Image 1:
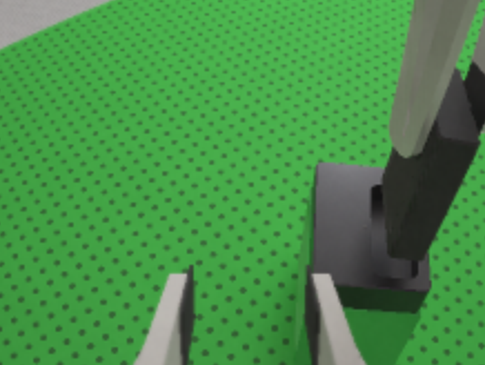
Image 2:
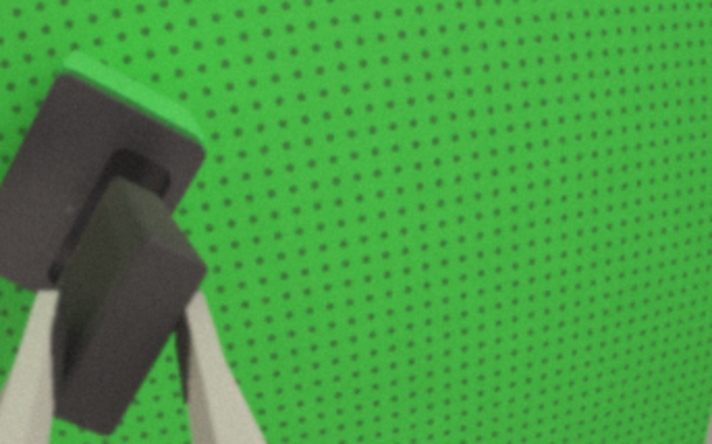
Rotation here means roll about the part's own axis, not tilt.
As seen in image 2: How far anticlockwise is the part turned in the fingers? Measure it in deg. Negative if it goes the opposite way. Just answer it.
-28

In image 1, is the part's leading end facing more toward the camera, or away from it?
Away

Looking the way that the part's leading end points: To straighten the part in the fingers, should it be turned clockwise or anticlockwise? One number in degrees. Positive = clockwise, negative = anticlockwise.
-28

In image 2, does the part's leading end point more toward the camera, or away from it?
Away

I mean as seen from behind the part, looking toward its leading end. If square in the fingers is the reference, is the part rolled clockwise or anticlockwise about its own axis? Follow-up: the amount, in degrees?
28 degrees clockwise
